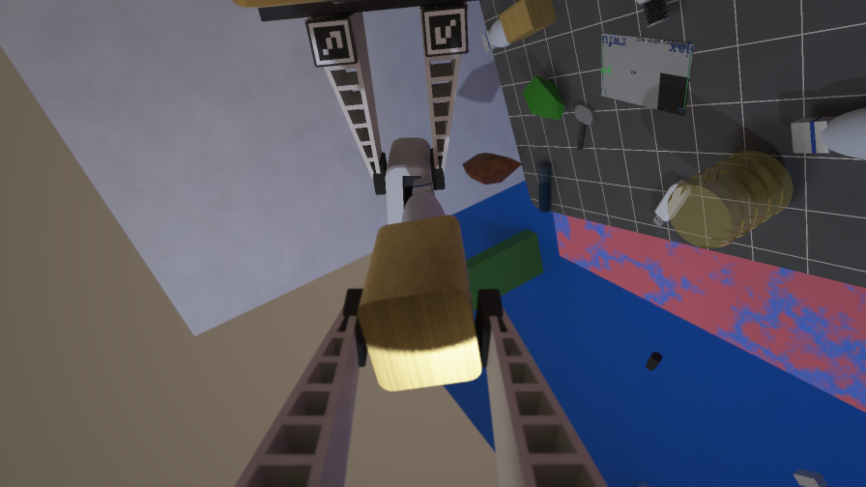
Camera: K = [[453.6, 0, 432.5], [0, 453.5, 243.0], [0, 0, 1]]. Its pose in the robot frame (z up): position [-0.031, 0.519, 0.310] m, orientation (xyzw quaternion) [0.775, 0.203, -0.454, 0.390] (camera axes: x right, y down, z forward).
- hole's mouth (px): [412, 194]
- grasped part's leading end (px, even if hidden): [426, 196]
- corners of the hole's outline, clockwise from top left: [402, 176], [420, 176], [421, 212], [403, 212]
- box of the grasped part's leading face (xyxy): [414, 176, 437, 214]
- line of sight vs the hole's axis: 27 deg
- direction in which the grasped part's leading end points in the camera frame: [0.00, -0.45, 0.89]
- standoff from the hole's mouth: 3 mm
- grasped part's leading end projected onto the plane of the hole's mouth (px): [426, 193]
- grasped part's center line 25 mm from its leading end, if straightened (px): [426, 222]
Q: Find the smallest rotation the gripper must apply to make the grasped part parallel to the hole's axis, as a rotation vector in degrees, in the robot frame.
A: [3, 0, -5]
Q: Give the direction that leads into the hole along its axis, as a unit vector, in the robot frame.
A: [-0.82, -0.33, -0.46]
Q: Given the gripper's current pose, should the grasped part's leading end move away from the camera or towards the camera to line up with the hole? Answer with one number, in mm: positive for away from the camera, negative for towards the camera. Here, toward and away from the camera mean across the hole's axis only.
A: 1
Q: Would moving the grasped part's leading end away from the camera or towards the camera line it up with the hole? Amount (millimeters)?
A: 1 mm away
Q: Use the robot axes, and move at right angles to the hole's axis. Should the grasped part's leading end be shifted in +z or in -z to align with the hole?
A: +z
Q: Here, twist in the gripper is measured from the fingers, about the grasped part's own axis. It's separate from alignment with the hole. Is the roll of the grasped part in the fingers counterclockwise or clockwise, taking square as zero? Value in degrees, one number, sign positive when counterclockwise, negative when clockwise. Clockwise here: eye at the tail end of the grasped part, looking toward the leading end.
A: 11
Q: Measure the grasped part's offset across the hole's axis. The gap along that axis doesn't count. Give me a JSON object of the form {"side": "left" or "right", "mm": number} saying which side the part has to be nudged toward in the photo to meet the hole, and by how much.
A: {"side": "left", "mm": 7}
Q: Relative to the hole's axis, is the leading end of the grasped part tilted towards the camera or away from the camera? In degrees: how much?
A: 6 deg away
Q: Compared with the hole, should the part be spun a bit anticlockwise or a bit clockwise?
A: clockwise
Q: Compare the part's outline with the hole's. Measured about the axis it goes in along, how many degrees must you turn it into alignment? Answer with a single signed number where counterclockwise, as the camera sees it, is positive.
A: -10 degrees
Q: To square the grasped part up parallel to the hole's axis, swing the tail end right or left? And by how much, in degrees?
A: 1 deg right
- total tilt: 6 deg
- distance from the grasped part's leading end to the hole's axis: 7 mm
